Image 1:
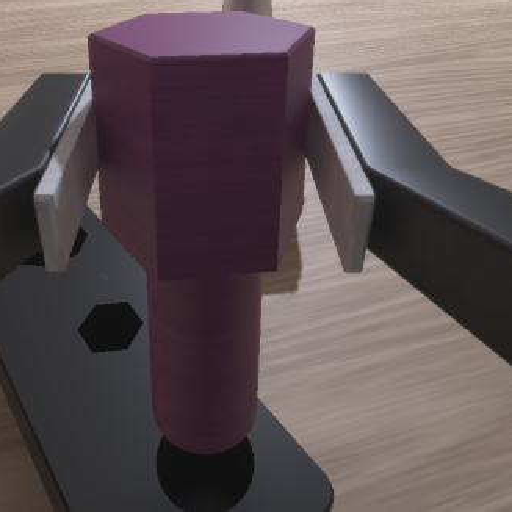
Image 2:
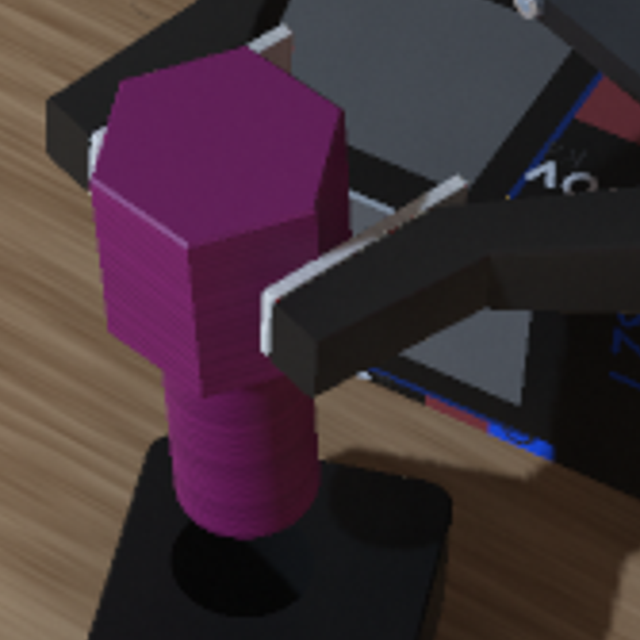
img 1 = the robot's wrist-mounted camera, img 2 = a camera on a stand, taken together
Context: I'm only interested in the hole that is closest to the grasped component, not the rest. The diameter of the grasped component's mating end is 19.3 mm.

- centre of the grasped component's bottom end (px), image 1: (204, 401)
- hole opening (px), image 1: (204, 458)
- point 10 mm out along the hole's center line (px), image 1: (204, 427)
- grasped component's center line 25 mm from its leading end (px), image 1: (204, 291)
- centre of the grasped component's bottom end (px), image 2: (247, 478)
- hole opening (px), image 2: (242, 561)
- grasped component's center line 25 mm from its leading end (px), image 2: (237, 365)
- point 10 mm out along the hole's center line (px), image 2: (245, 514)
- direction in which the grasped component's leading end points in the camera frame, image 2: [0.12, 0.57, 0.81]
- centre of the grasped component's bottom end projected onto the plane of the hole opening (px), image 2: (242, 561)
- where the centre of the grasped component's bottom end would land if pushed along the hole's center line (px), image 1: (204, 458)
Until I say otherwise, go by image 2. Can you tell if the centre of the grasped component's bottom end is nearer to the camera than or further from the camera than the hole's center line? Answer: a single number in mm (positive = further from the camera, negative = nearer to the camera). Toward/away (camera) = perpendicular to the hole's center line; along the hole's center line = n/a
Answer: 0
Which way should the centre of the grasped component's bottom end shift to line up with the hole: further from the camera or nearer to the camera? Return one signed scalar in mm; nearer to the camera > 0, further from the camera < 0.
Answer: 0
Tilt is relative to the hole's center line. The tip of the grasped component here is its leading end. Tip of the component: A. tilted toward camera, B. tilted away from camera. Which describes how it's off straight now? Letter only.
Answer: B
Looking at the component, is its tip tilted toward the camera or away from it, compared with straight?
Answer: away
